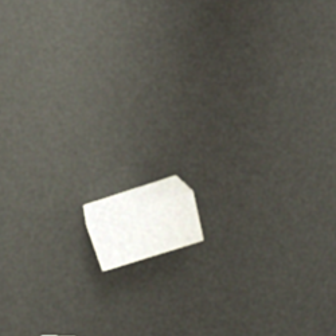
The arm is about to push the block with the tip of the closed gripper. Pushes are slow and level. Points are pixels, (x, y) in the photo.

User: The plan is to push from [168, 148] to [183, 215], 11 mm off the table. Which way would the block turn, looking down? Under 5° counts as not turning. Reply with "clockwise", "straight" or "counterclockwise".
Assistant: clockwise
